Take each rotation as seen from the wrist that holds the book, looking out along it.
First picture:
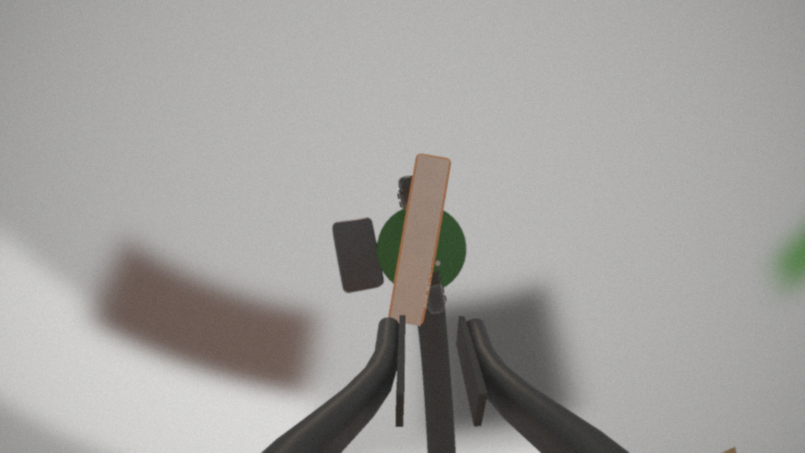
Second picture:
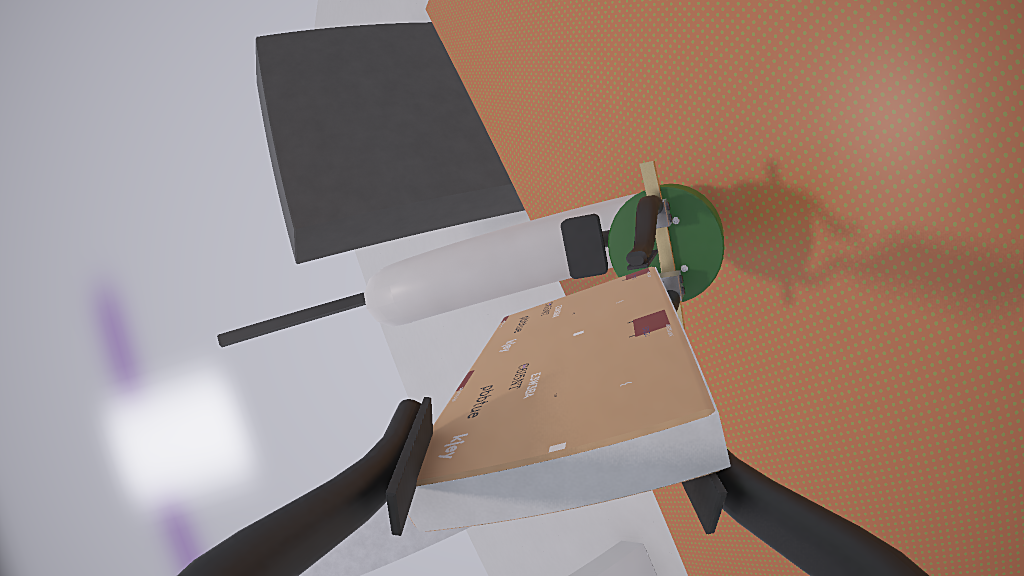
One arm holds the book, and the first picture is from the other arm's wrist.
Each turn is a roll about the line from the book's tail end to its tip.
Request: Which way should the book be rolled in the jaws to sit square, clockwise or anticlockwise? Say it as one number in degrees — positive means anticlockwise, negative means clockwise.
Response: -24
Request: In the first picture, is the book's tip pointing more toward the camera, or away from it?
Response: toward
